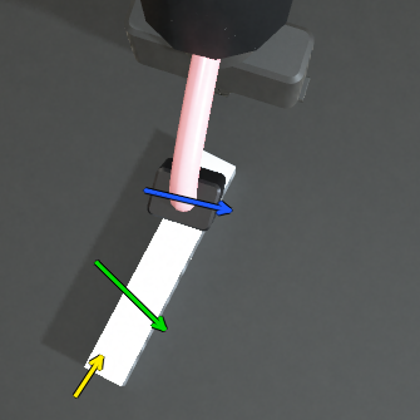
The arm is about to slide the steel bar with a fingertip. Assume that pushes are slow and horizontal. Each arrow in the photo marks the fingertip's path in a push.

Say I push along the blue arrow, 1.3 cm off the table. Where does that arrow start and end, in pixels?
From (145, 190) to (229, 210)

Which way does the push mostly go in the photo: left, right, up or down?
right

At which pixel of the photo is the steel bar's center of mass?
(162, 266)

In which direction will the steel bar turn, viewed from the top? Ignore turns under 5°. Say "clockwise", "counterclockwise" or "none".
clockwise
